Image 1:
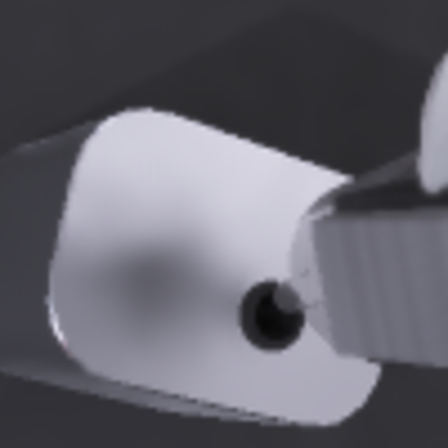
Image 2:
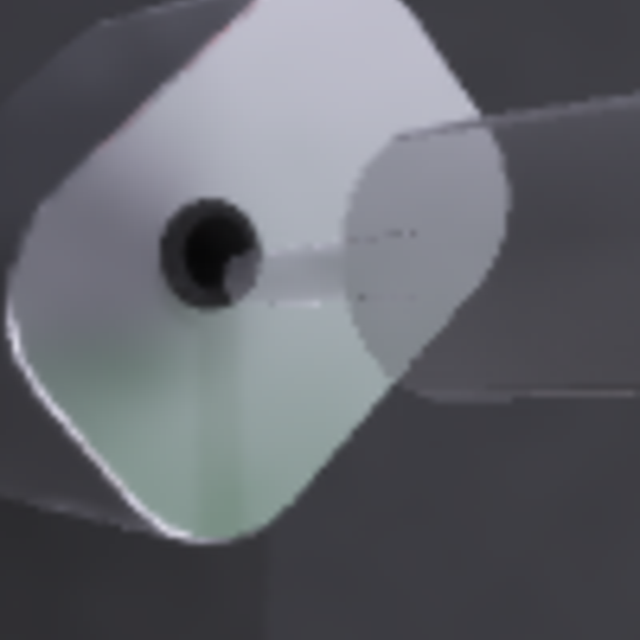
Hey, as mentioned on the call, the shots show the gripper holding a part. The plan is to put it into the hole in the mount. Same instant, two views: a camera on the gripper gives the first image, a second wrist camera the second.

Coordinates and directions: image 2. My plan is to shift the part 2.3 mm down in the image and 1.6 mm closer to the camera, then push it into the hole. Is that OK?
Not yet. That move goes the wrong way. Swing the part's tail end 2° down in the image and 9° closer to the camera, pivoting on its leading end. Shift the part 2.3 mm up in the image and 1.6 mm closer to the camera. Then slide it straight in.
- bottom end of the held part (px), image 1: (288, 296)
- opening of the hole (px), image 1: (276, 316)
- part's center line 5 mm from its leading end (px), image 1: (303, 291)
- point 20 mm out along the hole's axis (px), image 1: (358, 314)
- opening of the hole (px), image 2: (217, 253)
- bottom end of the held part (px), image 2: (243, 279)
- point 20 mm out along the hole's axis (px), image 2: (338, 249)
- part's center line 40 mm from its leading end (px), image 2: (587, 249)
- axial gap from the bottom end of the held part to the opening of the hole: 1.8 mm
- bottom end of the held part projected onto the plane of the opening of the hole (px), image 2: (233, 280)
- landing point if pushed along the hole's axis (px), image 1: (282, 296)
